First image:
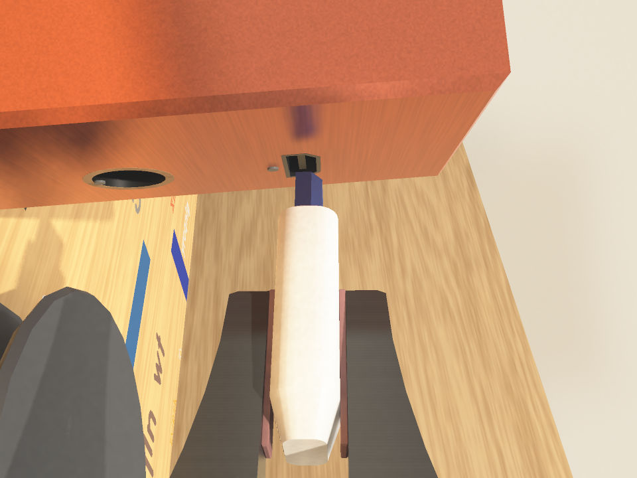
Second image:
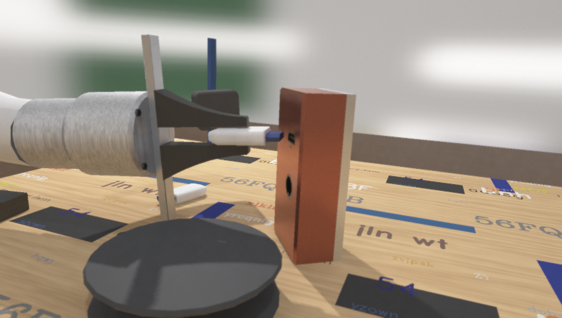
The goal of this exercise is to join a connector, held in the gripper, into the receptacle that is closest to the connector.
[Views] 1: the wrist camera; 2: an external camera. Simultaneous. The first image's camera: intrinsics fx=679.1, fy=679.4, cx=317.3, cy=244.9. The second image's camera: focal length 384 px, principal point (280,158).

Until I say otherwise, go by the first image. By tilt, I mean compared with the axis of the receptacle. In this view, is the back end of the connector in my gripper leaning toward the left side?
Yes

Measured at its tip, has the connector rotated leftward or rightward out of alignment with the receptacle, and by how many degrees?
Rightward, 4°

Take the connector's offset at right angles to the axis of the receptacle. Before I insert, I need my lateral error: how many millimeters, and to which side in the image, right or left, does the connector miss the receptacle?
1 mm, right

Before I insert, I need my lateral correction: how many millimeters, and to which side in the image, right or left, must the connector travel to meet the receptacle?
1 mm, left

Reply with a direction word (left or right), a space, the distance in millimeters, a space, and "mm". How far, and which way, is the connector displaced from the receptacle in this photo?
right 1 mm

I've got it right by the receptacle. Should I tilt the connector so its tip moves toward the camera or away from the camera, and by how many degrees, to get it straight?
Tip toward the camera, 27°
